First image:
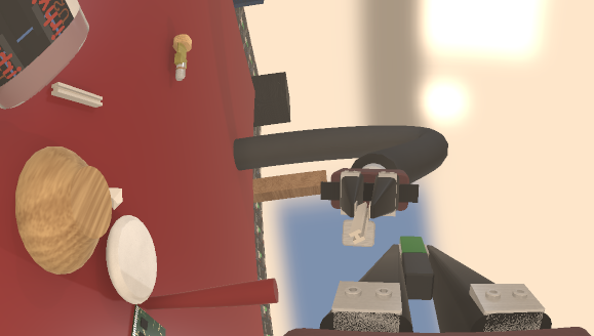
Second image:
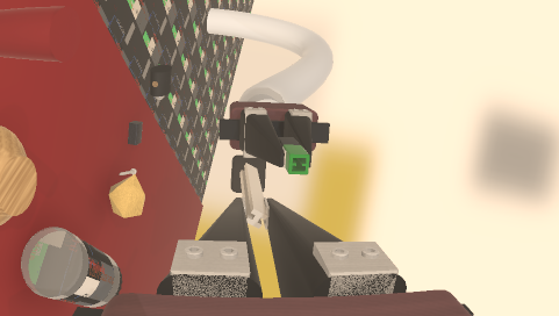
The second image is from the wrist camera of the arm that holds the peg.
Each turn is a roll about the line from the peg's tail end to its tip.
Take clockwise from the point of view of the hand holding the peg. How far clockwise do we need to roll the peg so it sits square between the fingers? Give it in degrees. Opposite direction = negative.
-28
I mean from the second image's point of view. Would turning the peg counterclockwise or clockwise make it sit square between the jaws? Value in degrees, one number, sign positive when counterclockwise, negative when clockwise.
28
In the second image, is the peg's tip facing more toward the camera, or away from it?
Away
